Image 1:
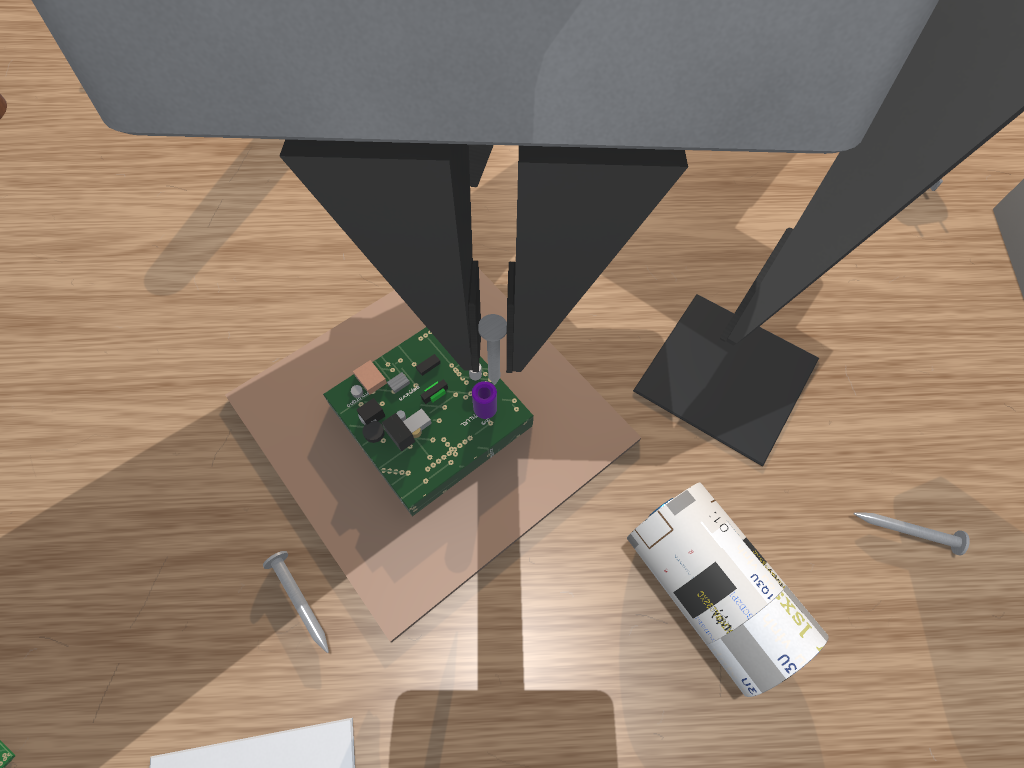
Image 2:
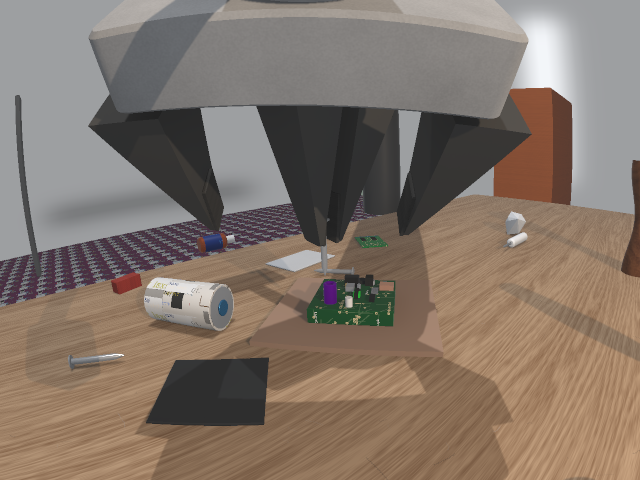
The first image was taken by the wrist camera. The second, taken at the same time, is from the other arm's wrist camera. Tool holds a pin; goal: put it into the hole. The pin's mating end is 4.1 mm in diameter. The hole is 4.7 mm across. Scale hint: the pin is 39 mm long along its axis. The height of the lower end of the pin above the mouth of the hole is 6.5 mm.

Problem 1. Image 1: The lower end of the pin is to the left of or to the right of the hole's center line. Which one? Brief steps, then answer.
Tip at (494, 384), hole at (484, 391)
Gap along the axis ≈ 6.5 mm
Pushed straight in, it lands at (494, 392)
Its miss has a component of 10.6 px to the right
Scale that way ≈ 2.73 px/mm
Offset = 10.6 / 2.73 = 3.9 mm
Final answer: right
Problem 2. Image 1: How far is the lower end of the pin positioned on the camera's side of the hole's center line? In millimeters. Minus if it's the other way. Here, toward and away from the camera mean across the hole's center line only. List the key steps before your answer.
Image 1: tip at (494, 384), hole at (484, 391)
Image 2: tip at (325, 275), hole at (329, 283)
Let g be the gap along the axis, d the offset away from image 1's camera, and s the offset to the right in image 1
s ≈ 3.9 mm
In image 1 it looks 2.6 mm out along the axis: 0.44 g + 0.9 d - 0.02 s = 2.6
In image 2 it looks 5.2 mm out along the axis: 0.93 g - 0.26 d - 0.24 s = 5.2
Solving: g = 6.5 mm, d = -0.2 mm
Final answer: 0.2
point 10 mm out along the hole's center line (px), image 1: (483, 379)
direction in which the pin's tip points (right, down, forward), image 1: [-0.01, 0.45, 0.89]
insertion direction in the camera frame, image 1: [-0.01, 0.45, 0.89]
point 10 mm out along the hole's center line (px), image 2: (329, 269)
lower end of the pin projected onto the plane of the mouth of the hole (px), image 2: (325, 284)
